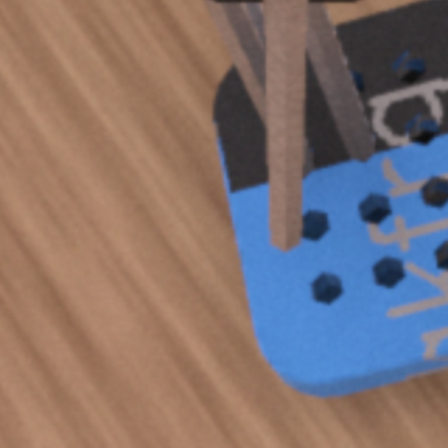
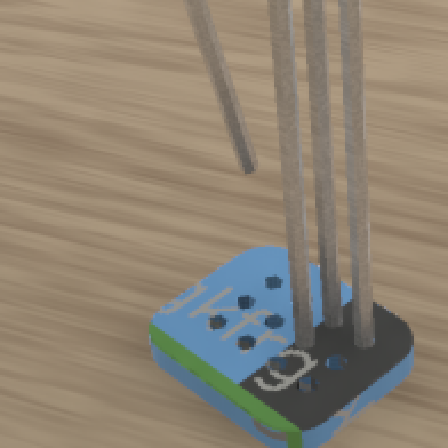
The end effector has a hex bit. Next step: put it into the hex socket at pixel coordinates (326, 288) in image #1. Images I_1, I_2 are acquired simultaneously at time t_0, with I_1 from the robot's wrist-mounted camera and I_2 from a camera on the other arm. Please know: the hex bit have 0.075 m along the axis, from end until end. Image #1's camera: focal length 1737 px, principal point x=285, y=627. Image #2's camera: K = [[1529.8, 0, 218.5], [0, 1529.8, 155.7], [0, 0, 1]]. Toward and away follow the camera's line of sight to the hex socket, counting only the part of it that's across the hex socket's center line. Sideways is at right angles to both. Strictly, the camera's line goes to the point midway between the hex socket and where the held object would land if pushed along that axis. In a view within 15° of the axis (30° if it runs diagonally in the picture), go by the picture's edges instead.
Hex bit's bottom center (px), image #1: x=285, y=236
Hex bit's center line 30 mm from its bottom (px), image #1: x=285, y=74
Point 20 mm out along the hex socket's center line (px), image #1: x=289, y=217
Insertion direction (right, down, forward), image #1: [0.20, 0.15, 0.97]
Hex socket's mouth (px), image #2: x=272, y=282
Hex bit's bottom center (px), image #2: x=250, y=168
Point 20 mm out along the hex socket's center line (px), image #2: x=265, y=195
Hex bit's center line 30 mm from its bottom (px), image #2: x=207, y=39
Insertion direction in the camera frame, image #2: [0.09, 0.79, 0.61]
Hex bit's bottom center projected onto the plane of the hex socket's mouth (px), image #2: x=260, y=273
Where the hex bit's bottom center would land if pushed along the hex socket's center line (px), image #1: x=331, y=319
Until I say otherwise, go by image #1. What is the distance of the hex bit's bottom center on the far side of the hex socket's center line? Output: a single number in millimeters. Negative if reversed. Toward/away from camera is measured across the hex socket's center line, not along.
-3
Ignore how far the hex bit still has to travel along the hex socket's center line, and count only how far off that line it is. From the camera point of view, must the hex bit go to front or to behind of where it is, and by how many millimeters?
To behind, 3 mm
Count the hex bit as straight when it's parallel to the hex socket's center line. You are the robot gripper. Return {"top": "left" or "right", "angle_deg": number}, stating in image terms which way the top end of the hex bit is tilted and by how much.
{"top": "right", "angle_deg": 11}
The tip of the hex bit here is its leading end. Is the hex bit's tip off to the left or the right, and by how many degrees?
The left, 11°
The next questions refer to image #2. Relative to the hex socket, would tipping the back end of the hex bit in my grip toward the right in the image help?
Yes
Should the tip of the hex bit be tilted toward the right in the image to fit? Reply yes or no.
no
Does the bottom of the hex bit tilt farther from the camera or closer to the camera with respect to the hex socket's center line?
Farther
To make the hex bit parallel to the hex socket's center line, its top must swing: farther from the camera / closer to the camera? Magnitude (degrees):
Farther, 8°
